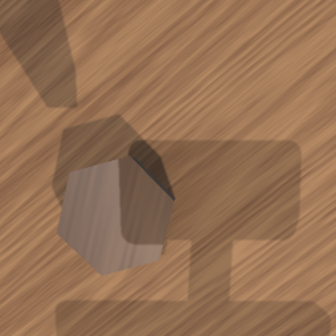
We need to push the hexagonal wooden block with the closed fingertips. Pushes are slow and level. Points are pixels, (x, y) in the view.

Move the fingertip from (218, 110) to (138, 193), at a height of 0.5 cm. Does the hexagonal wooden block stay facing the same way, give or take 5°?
Yes
